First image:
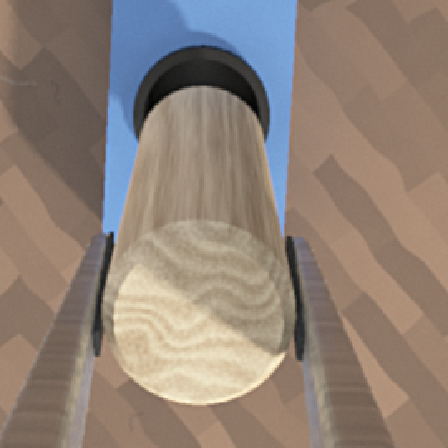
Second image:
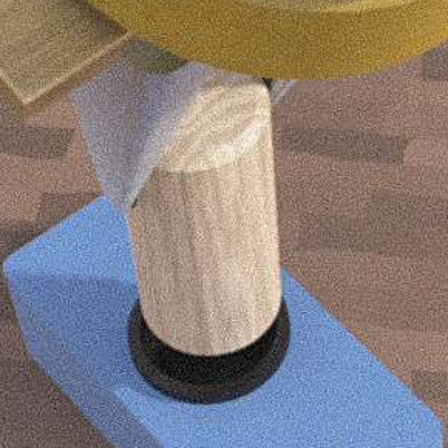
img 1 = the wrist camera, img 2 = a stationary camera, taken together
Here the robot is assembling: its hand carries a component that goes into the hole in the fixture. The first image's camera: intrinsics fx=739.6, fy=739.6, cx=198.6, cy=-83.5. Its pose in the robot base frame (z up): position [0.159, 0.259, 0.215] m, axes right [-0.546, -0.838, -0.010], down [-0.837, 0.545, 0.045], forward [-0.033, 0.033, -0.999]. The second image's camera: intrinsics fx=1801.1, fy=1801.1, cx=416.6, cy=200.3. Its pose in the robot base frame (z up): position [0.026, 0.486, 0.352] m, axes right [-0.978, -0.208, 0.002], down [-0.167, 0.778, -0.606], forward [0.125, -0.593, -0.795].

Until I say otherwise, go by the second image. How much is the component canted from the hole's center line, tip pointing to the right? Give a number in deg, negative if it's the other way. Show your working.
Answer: Tip at x=211, y=300
50 mm back along its center line: x=194, y=152
If it were straight, that would be at x=187, y=145
The difference has a component of 5.9 px to the right
At about 5.54 px/mm, that's 5.9 / 5.54 = 1.1 mm
Its rear end leans asin(1.1 / 50) = 1° that way, so its tip points to the left
Answer: -1
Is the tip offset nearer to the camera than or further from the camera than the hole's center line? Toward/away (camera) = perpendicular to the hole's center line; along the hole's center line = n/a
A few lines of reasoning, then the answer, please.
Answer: The second image: tip at x=211, y=300, hole at x=208, y=326
The first image: tip at x=202, y=143, hole at x=201, y=116
Let g be the gap along the axis, d the offset away from the second image's camera, and s the offset to the right in the second image
s ≈ 1.5 mm
In the second image it looks 5.1 mm out along the axis: 0.56 g + 0.83 d = 5.1
In the first image it looks 6.0 mm out along the axis: 0.3 g - 0.81 d + 0.51 s = 6.0
Solving: g = 12.1 mm, d = -2.0 mm
Answer: nearer
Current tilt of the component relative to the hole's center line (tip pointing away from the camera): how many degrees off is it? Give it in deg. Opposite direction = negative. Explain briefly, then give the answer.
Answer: If it were straight, the component would be seen about 35° from end-on
It's seen about 33° from end-on
Its rear end leans 35 - 33 = 2° nearer to the camera, so its tip points further from the camera
Answer: 2
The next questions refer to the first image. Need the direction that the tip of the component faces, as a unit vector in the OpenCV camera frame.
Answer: [0.01, -0.09, 1.00]
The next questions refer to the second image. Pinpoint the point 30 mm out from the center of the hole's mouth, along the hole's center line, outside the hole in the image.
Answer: x=194, y=242
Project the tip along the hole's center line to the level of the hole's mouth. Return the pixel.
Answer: x=216, y=332
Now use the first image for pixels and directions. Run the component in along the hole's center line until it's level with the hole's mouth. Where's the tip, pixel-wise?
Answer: x=202, y=126
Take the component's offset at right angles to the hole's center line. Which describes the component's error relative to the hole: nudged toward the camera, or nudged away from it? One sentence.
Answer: It's nudged away from the camera.
